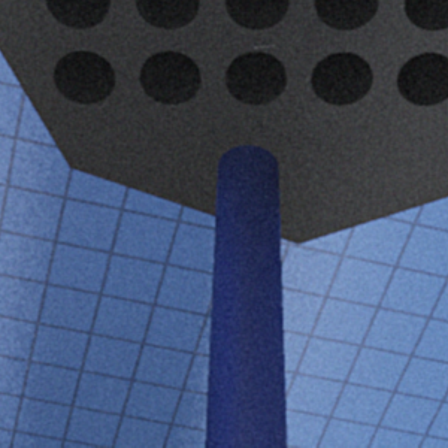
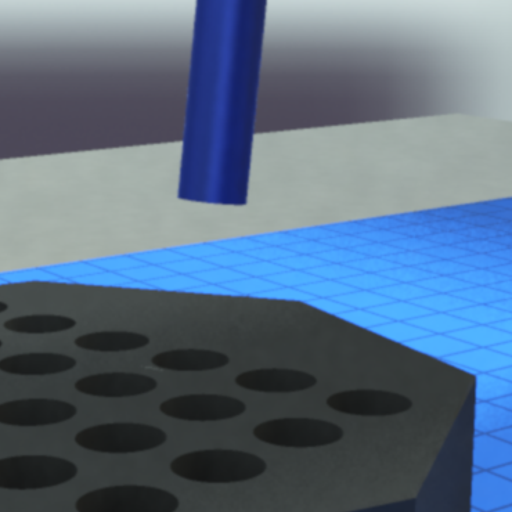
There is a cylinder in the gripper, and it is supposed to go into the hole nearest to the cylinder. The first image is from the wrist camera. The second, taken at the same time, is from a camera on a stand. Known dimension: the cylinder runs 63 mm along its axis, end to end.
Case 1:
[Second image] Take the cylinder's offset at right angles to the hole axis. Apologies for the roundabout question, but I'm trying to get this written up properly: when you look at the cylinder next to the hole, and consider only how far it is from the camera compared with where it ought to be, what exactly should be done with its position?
Move it closer to the camera

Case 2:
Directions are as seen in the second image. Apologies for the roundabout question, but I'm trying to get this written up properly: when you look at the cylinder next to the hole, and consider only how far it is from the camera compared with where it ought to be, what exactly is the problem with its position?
It's too far from the camera

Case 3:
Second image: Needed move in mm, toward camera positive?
1.3 mm

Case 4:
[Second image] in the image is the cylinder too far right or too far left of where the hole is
too far right

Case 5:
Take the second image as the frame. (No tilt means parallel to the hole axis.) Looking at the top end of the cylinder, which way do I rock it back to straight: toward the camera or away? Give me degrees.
Toward the camera, 6°

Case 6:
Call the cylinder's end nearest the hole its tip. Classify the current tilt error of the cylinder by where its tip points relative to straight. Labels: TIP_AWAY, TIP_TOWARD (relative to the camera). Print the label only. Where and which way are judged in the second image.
TIP_TOWARD

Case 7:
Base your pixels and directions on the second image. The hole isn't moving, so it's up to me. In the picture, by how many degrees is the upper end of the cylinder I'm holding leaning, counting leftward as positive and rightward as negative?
-6°
